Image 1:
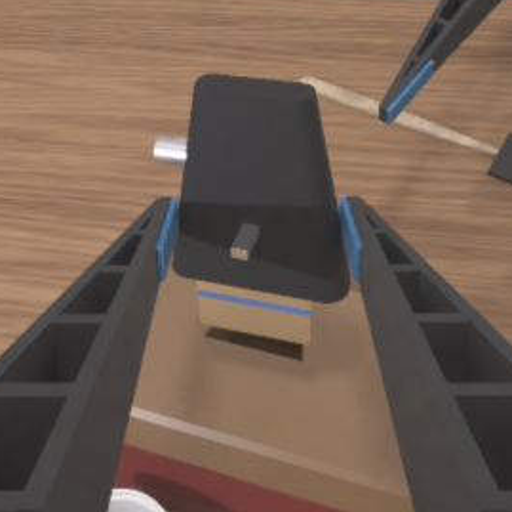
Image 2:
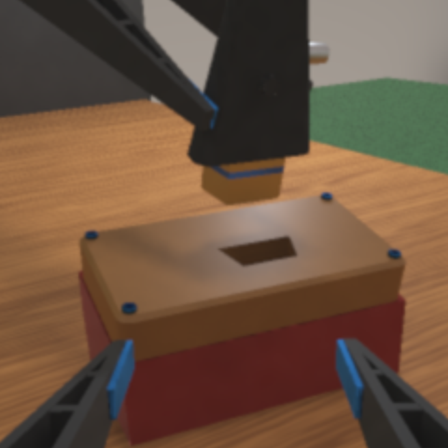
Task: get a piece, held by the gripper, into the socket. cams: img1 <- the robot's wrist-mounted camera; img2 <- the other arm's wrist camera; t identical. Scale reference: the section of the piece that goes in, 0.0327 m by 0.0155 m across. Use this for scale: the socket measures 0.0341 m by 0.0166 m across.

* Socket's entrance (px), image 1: [260, 329]
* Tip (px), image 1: [261, 316]
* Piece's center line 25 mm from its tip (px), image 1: [259, 252]
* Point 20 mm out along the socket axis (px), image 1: [259, 288]
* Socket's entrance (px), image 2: [262, 251]
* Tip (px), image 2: [244, 193]
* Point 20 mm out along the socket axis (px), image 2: [265, 208]
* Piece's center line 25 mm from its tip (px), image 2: [251, 135]
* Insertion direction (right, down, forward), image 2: [-0.03, 0.79, 0.61]
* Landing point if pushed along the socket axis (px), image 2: [241, 240]
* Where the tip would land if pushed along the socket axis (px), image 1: [261, 360]

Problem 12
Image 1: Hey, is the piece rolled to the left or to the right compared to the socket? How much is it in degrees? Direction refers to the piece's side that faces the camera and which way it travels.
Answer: 2° right

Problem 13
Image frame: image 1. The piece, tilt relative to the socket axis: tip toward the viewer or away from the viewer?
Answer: Toward

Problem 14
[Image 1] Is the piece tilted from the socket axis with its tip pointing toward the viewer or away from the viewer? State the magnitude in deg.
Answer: 4° toward

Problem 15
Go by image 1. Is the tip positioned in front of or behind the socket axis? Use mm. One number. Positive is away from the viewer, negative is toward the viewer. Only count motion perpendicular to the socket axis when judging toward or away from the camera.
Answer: -12.4

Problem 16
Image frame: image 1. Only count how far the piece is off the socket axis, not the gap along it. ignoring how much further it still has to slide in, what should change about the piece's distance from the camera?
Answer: make it farther

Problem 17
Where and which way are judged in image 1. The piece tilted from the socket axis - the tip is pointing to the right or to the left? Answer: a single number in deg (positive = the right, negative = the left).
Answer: 1

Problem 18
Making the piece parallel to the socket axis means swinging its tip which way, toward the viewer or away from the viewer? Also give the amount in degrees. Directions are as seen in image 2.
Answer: 2° toward
